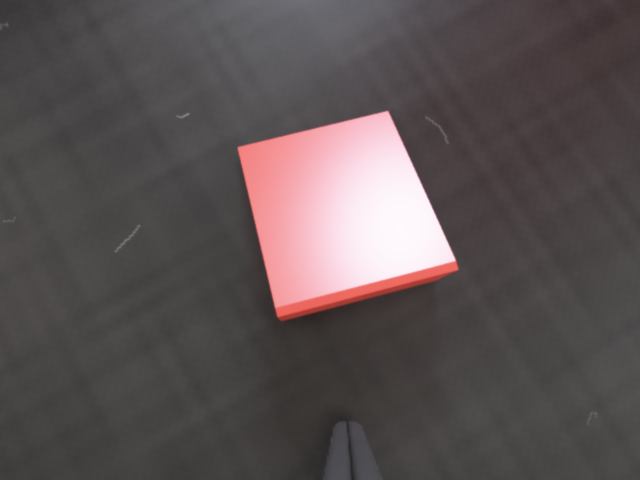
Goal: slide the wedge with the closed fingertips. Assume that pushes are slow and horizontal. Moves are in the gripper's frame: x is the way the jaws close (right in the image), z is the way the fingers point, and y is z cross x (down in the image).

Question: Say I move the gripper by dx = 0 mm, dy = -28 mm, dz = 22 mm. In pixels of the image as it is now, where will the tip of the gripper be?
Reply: (346, 278)

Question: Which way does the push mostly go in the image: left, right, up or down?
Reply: up

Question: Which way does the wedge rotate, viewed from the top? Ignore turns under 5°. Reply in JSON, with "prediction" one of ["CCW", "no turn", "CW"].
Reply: {"prediction": "no turn"}
